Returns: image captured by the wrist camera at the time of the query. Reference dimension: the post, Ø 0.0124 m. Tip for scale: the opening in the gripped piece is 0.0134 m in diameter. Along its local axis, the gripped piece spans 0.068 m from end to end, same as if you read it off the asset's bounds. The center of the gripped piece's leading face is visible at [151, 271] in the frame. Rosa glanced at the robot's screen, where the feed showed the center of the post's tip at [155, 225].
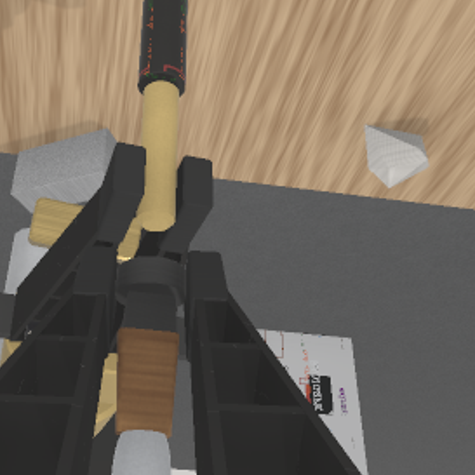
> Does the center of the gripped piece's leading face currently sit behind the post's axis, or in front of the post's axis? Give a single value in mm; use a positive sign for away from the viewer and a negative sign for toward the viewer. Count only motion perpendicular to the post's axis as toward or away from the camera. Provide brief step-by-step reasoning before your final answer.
Leading end at [151, 271], post at [155, 225]
Gap along the axis ≈ 19.9 mm
Pushed straight on, it lands at [154, 211]
Its miss has a component of 13.7 px toward the viewer
Scale that way ≈ 1.51 px/mm
Offset = 13.7 / 1.51 = 9.1 mm
Answer: -9.1
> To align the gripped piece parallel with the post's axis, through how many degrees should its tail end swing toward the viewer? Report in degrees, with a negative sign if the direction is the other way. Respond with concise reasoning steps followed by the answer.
If it were straight, the gripped piece would be seen about 67° from end-on
It's seen about 64° from end-on
Its tail end leans 67 - 64 = 3° toward the viewer, so its leading end points away from the viewer
Answer: -3
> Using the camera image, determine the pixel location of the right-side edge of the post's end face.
[168, 226]
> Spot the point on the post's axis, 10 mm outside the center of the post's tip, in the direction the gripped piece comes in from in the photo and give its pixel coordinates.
[154, 254]
